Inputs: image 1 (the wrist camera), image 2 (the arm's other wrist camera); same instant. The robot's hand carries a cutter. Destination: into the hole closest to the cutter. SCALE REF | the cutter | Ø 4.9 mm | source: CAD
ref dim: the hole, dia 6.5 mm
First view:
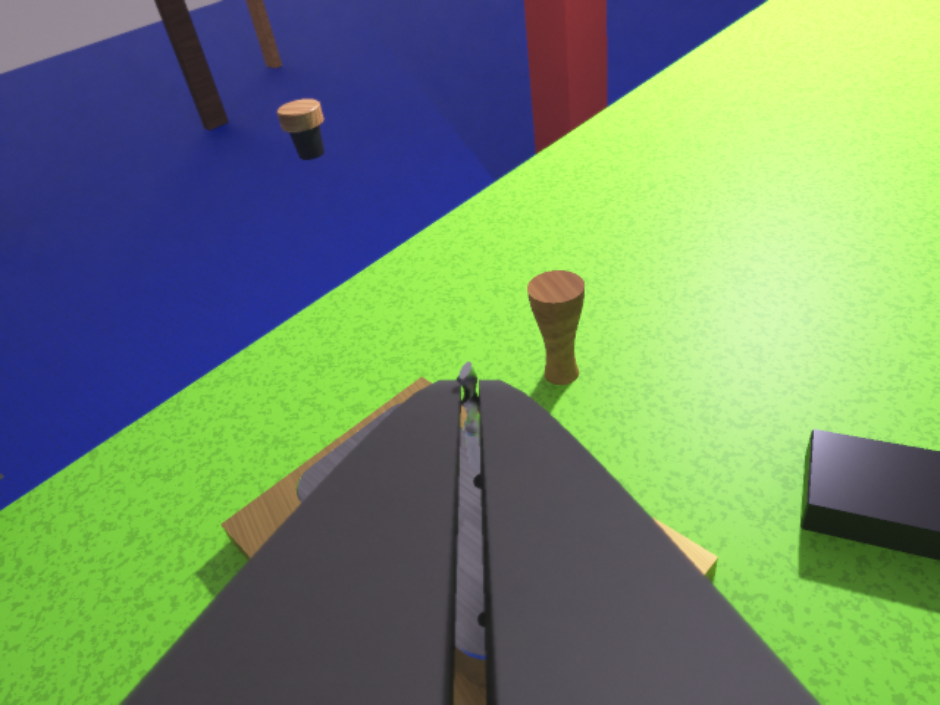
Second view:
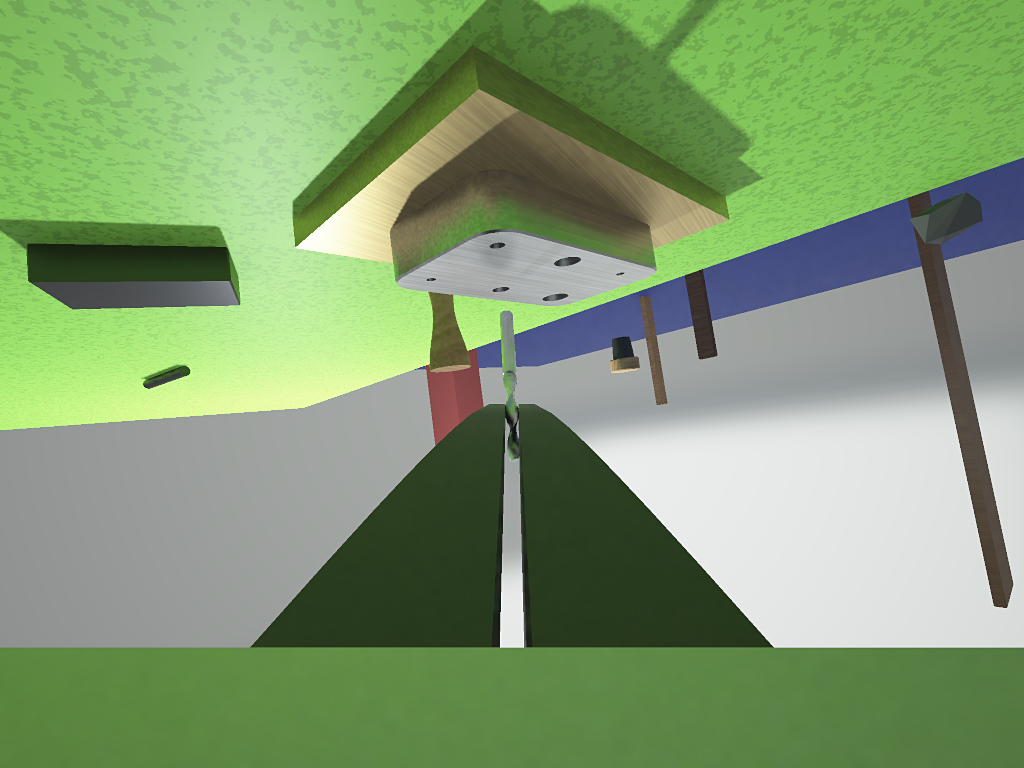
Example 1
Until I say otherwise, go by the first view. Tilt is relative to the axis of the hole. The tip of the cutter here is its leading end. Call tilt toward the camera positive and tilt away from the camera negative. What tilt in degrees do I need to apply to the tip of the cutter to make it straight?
+19.7°
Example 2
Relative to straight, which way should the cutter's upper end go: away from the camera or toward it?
Its upper end should go away from the camera.
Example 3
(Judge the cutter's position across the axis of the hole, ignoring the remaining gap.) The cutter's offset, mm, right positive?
-0.8 mm
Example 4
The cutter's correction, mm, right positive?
0.8 mm
